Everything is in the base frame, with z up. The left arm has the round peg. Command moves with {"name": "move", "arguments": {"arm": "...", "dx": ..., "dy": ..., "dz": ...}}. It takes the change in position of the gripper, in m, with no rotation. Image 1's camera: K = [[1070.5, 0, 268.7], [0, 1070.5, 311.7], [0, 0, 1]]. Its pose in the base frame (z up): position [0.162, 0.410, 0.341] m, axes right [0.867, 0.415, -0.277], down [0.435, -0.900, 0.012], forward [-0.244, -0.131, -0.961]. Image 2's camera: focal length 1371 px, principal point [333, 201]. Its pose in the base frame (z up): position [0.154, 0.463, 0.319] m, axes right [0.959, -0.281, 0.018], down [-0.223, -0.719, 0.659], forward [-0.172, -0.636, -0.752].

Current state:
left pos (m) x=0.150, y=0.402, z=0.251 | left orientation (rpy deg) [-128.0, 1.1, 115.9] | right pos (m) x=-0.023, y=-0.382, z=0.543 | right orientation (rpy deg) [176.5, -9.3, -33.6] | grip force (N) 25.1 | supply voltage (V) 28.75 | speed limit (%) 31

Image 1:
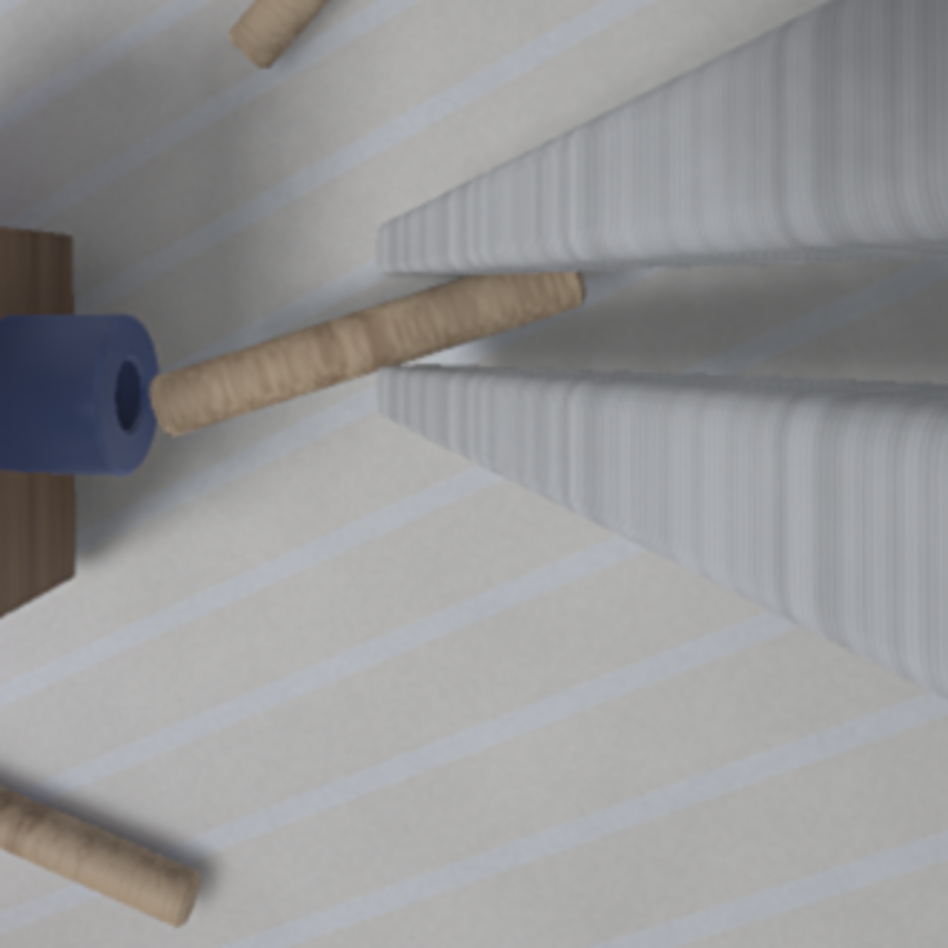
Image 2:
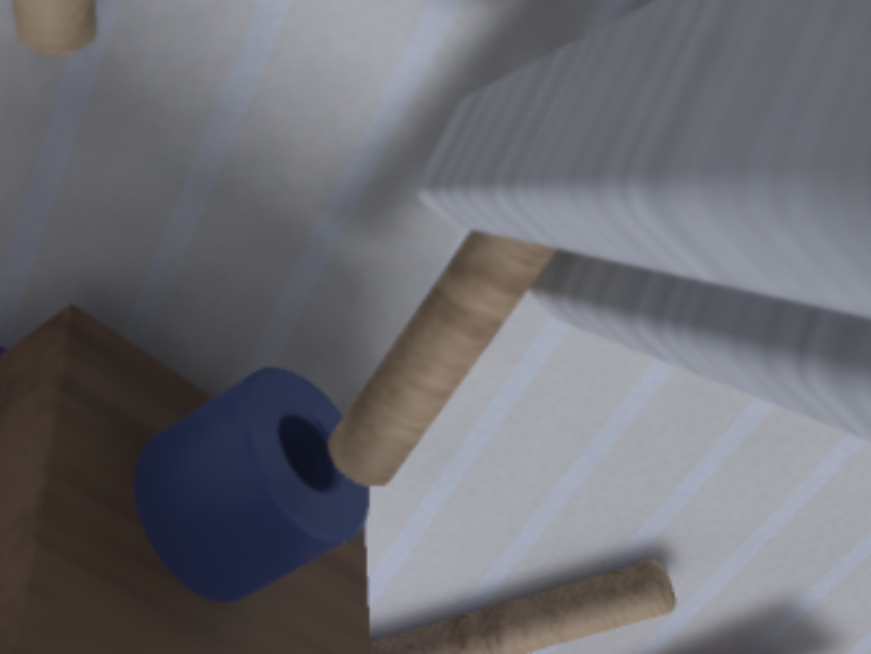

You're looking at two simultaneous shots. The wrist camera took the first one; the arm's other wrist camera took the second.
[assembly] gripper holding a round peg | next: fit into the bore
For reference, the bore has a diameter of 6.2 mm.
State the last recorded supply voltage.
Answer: 28.75 V
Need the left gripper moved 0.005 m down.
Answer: {"name": "move", "arguments": {"arm": "left", "dx": 0.000, "dy": 0.000, "dz": -0.005}}
